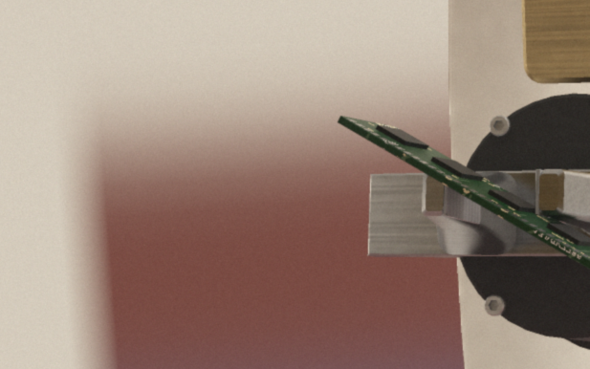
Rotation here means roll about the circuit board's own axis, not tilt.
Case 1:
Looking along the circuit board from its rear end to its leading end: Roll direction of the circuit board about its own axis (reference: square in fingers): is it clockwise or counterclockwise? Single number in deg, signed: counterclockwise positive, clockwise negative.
30

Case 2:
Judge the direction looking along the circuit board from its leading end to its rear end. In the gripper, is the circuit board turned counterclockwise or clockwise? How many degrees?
30° clockwise

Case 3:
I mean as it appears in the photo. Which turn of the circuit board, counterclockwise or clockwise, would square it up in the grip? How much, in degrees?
30° counterclockwise
